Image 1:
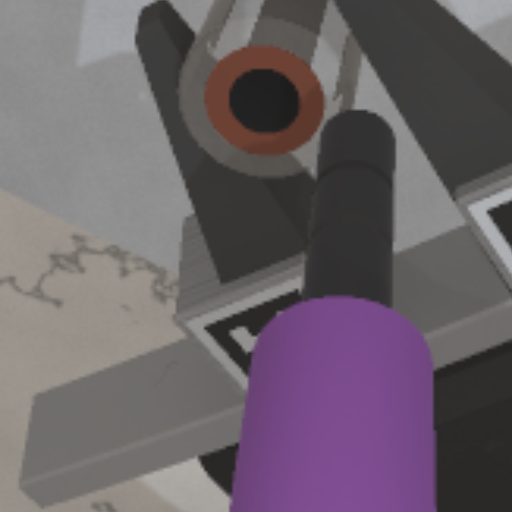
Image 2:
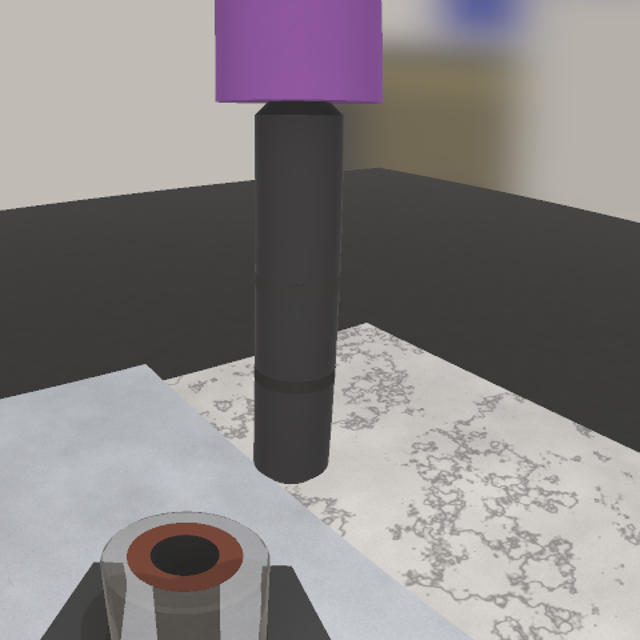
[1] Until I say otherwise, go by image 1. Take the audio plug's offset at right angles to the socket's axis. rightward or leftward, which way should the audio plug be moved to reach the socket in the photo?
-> leftward

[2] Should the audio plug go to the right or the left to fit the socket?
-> It should go to the left.

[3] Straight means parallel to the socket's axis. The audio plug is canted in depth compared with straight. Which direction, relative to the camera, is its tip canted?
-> Toward the camera

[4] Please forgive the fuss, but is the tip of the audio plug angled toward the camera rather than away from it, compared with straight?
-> Yes

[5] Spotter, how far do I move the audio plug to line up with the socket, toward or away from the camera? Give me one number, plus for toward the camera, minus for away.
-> -4 mm

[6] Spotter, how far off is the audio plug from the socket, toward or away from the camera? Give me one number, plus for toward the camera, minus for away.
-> +4 mm

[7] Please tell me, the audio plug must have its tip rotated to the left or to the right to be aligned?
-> To the right.

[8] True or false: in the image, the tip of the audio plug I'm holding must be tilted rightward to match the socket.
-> True
